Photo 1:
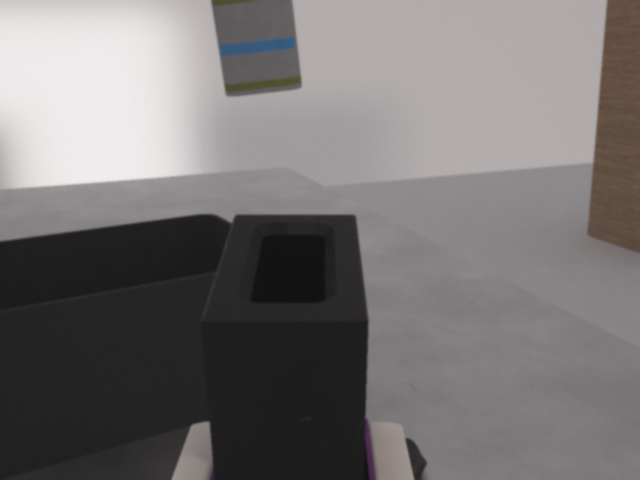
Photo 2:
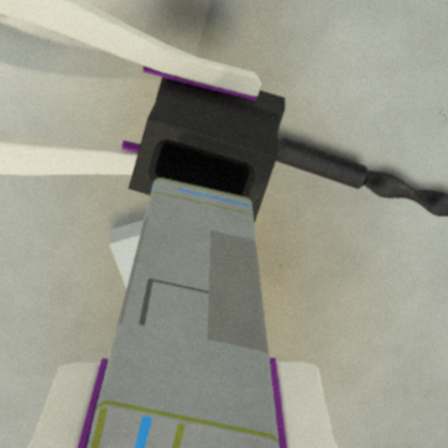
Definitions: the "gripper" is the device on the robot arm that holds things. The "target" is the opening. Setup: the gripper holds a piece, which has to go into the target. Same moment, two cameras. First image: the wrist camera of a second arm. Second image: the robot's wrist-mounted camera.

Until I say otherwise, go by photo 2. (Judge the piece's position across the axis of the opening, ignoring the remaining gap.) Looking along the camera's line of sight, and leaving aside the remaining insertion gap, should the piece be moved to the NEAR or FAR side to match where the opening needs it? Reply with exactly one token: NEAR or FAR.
FAR

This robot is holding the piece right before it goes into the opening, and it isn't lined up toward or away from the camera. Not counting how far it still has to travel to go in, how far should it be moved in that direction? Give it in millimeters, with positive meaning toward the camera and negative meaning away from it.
-2.5 mm

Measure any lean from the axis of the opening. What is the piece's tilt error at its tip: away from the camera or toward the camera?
The tip is off by 5.8° away from the camera.

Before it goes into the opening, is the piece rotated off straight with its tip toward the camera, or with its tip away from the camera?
It's rotated with its tip away from the camera.

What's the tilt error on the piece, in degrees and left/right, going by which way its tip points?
3.0° left

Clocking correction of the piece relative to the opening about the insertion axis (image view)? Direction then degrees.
CW 3.0 deg

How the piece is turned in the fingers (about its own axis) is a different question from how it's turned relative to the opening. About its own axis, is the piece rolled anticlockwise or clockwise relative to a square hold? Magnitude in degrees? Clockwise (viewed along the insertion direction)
Clockwise, 13.6°
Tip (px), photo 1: [266, 79]
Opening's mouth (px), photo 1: [290, 257]
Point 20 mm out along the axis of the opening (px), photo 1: [287, 111]
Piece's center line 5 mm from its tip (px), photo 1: [260, 37]
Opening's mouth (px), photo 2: [201, 173]
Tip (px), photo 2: [199, 206]
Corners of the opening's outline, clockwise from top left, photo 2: [162, 143], [251, 169], [240, 203], [152, 177]
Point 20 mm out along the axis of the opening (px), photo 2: [192, 208]
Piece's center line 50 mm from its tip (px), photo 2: [192, 313]
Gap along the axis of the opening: 23.6 mm
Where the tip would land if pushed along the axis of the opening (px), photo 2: [209, 165]
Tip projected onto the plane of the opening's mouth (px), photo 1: [272, 253]

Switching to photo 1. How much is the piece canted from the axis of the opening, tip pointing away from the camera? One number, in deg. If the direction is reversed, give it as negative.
-3.0
